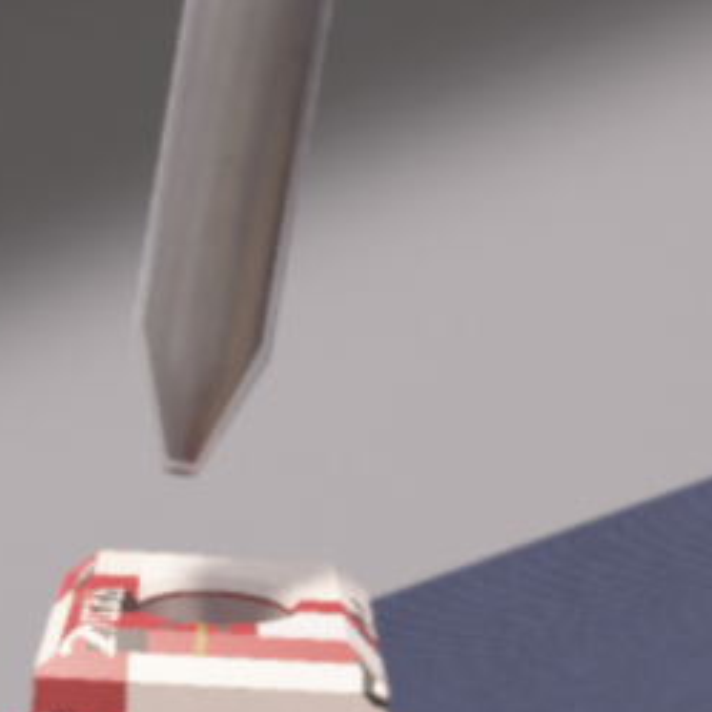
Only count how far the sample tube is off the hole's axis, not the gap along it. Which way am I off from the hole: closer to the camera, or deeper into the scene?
Closer to the camera.

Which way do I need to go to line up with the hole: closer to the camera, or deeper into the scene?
Deeper into the scene.

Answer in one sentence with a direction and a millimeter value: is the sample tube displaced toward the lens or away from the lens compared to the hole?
It is displaced 1.0 mm toward the lens.

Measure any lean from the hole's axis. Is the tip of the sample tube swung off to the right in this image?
No.

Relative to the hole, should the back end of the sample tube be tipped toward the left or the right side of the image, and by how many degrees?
Toward the left side, 7 degrees

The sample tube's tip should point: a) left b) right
b

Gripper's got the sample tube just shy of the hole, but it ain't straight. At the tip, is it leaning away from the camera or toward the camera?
Toward

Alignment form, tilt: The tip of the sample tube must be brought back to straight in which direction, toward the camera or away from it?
The tip must be brought back 2° away from the camera.

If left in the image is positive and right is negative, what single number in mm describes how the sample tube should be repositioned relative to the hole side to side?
-2.5 mm

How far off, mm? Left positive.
2.5 mm
